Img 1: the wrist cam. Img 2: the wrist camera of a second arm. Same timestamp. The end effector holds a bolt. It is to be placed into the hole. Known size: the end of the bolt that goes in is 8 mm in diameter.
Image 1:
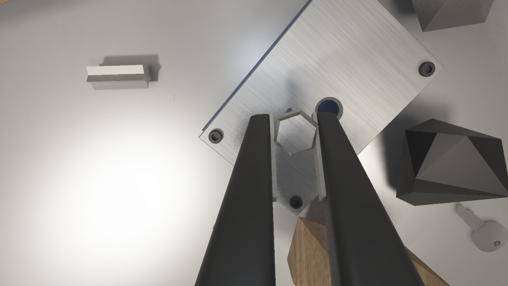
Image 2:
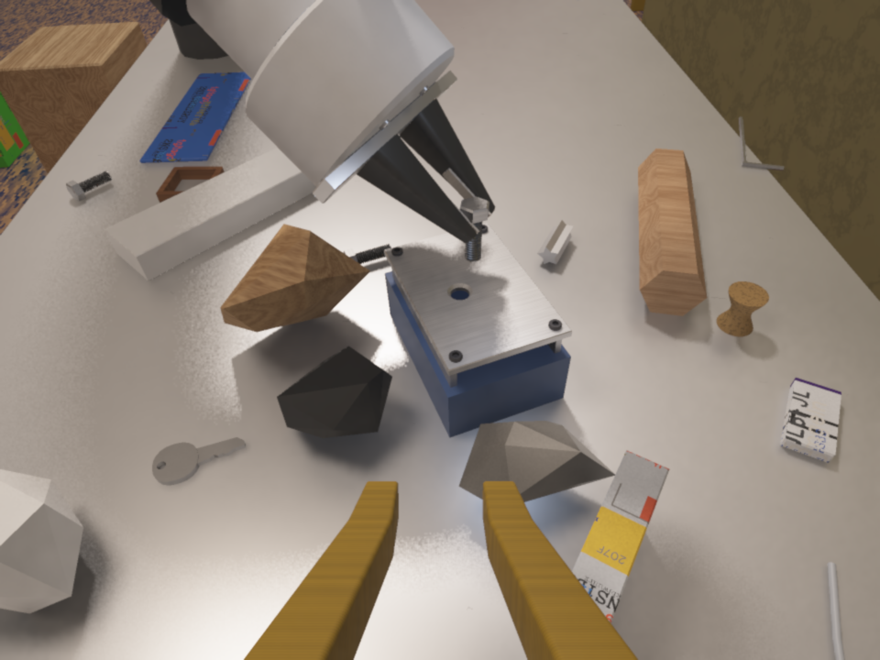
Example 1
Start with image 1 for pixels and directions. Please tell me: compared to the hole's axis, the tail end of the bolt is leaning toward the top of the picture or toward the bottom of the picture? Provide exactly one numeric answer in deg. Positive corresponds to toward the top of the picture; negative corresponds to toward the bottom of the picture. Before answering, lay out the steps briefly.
Tip at (293, 116)
20 mm back along its center line: (294, 128)
If it were straight, that would be at (299, 127)
The difference has a component of 0.7 px toward the bottom of the picture
At about 2.96 px/mm, that's 0.7 / 2.96 = 0.2 mm
Its tail end leans asin(0.2 / 20) = 1° that way, so its tip points toward the top of the picture
Answer: -1
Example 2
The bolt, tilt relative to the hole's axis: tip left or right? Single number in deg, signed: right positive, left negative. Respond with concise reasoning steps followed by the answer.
Tip at (293, 116)
20 mm back along its center line: (294, 128)
If it were straight, that would be at (299, 127)
The difference has a component of 4.3 px left
At about 3.02 px/mm, that's 4.3 / 3.02 = 1.4 mm
Its tail end leans asin(1.4 / 20) = 4° that way, so its tip points right
Answer: +4
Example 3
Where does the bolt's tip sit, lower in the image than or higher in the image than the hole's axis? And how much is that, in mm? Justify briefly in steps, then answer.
Tip at (293, 116), hole at (328, 111)
Gap along the axis ≈ 8.3 mm
Pushed straight in, it lands at (291, 113)
Its miss has a component of 2.5 px toward the bottom of the picture
Scale that way ≈ 2.35 px/mm
Offset = 2.5 / 2.35 = 1.1 mm
Answer: 1.1 mm lower
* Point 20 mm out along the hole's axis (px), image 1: (341, 119)
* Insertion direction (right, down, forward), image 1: [0.02, -0.26, 0.97]
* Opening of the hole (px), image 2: (459, 291)
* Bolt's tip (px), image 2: (472, 257)
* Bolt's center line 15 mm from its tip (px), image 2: (473, 230)
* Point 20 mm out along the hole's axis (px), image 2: (459, 258)
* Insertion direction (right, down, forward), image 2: [0.03, 0.70, 0.72]
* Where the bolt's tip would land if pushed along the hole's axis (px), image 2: (472, 271)
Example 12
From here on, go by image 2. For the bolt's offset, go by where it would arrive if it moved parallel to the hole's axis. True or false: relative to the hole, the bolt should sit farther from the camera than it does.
False
